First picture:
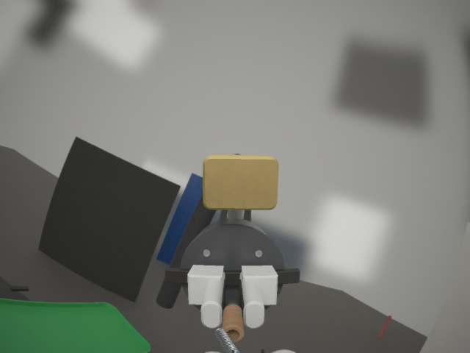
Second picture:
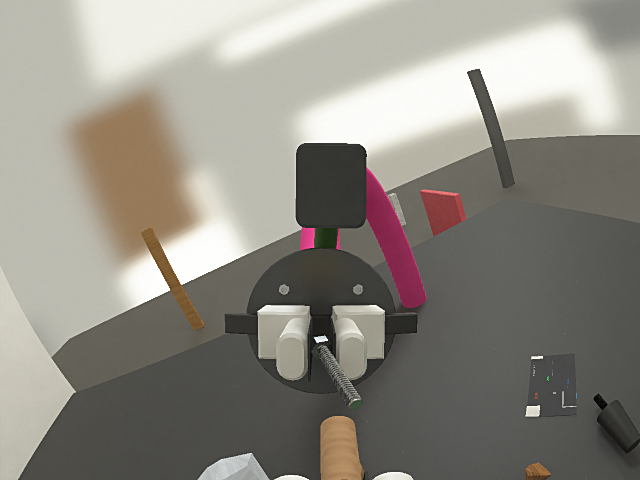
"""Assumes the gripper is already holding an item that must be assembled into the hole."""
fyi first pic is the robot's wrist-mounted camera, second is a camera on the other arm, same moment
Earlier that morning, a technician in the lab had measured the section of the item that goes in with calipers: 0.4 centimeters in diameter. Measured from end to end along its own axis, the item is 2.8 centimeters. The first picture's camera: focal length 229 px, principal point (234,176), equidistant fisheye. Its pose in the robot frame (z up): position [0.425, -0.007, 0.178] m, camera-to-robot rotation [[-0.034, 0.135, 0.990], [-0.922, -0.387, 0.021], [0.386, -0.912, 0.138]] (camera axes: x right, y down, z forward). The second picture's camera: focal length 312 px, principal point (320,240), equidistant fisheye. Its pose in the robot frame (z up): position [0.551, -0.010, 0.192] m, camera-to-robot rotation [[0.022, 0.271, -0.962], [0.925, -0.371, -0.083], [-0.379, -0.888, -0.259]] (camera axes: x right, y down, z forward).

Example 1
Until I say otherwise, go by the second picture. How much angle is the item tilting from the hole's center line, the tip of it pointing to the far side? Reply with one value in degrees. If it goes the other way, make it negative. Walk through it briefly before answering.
Tip at (356,405)
20 mm back along its center line: (328,359)
If it were straight, that would be at (349,359)
The difference has a component of 4.1 px to the near side
At about 2.72 px/mm, that's 4.1 / 2.72 = 1.5 mm
Its rear end leans asin(1.5 / 20) = 4° that way, so its tip points to the far side
Answer: +4
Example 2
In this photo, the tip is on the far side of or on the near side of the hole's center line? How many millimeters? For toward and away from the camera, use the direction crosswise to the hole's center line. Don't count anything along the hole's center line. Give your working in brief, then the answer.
The second picture: tip at (356,405), hole at (337,426)
The first picture: tip at (219,332), hole at (232,334)
Let g be the gap along the axis, d the offset away from the second picture's camera, and s the offset to the right in the second picture
s ≈ 4.8 mm
In the second picture it looks 4.9 mm out along the axis: 0.74 g - 0.67 d + 0.03 s = 4.9
In the first picture it looks -0.8 mm out along the axis: 0.56 g + 0.82 d - 0.1 s = -0.8
Solving: g = 3.8 mm, d = -3.0 mm
Answer: 3.0 mm to the near side
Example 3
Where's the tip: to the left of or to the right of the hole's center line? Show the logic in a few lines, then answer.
Tip at (356,405), hole at (337,426)
Gap along the axis ≈ 3.7 mm
Pushed straight in, it lands at (357,415)
Its miss has a component of 20.7 px right
Scale that way ≈ 4.28 px/mm
Offset = 20.7 / 4.28 = 4.8 mm
Answer: Right
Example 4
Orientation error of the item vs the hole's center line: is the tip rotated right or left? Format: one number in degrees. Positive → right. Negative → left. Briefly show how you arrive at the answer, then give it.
Tip at (356,405)
20 mm back along its center line: (328,359)
If it were straight, that would be at (349,359)
The difference has a component of 21.2 px left
At about 3.43 px/mm, that's 21.2 / 3.43 = 6.2 mm
Its rear end leans asin(6.2 / 20) = 18° that way, so its tip points right
Answer: +18
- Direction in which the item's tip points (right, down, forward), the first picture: [-0.33, 0.13, 0.94]
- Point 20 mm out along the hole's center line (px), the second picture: (334,376)
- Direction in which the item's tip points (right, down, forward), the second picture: [0.32, 0.26, -0.91]
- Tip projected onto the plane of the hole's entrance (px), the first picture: (220,327)
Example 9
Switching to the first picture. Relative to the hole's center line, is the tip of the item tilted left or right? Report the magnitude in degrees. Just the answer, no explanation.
18° left
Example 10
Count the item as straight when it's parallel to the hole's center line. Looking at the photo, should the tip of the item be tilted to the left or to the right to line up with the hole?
To the right.
